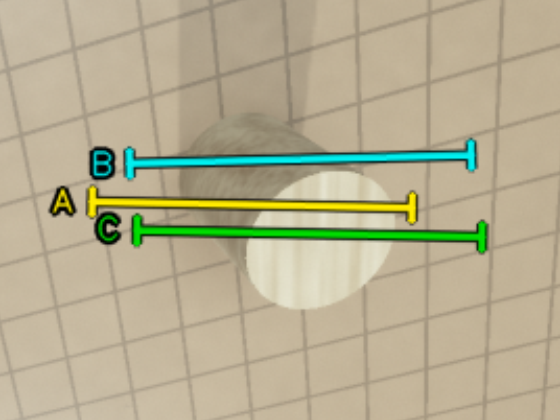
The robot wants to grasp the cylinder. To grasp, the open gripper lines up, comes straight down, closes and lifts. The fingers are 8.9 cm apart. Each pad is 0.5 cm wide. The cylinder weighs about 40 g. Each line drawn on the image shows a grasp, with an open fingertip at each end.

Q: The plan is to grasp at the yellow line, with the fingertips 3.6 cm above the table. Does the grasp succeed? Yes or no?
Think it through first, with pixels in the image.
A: Open fingertips: [92, 201] and [412, 207]
Way in: clear.
The fingers overlap it by 2.7 cm from their tips.
Width at the pads: 3.6 cm
Once gripped, the pads press on it head-on.
Weight: about 40 g
Center of mass: [275, 204], 0.1 cm horizontally from the middle of where it's gripped
The pads can hold that.
Answer: Yes
